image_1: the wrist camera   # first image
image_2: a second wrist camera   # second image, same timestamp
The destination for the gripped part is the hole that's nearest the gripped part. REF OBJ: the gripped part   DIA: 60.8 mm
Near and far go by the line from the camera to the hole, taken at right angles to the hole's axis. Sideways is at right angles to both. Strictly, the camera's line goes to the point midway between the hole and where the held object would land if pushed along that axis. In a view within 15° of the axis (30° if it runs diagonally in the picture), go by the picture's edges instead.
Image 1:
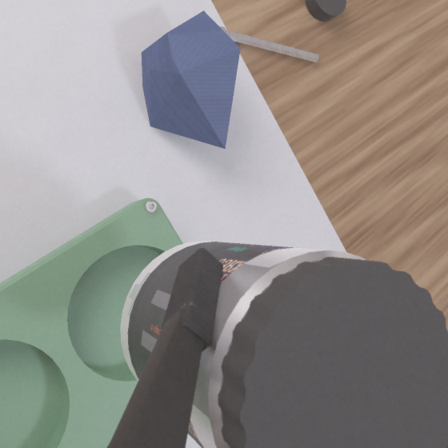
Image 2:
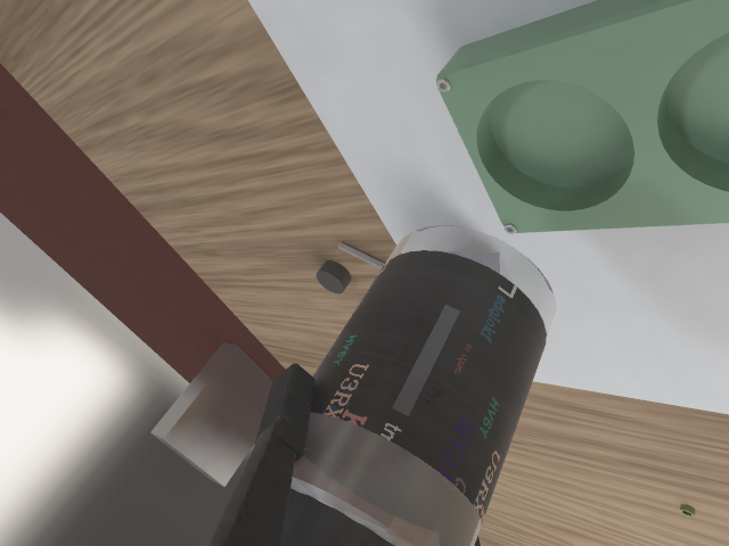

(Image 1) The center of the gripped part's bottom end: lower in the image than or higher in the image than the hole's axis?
higher
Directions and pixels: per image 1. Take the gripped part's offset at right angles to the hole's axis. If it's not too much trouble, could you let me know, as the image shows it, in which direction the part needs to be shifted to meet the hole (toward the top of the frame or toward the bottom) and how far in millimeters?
Toward the bottom of the frame, 4 mm
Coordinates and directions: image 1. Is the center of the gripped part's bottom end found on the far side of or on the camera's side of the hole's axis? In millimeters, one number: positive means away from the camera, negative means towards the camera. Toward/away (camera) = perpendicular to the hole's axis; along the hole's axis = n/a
1
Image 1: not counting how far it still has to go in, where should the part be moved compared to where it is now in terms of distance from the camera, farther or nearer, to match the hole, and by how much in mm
nearer, 1 mm
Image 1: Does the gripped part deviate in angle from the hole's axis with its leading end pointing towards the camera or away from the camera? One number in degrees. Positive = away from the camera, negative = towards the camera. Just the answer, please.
1
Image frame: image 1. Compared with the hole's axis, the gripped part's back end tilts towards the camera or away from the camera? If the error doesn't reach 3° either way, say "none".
none
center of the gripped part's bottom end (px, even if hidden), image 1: x=199, y=320
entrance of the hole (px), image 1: x=136, y=311
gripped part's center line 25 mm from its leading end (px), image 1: x=223, y=331
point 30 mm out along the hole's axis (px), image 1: x=154, y=317
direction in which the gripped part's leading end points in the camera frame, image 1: [-0.46, 0.11, 0.88]
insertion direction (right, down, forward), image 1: [-0.49, 0.15, 0.86]
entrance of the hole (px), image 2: x=549, y=151
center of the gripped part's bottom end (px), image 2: x=470, y=286
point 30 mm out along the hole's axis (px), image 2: x=525, y=196
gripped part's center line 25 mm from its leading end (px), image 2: x=444, y=339
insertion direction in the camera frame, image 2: [0.49, -0.71, 0.50]
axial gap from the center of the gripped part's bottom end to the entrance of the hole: 79 mm
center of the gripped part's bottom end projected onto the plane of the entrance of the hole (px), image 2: x=542, y=155
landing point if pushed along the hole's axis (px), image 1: x=141, y=304
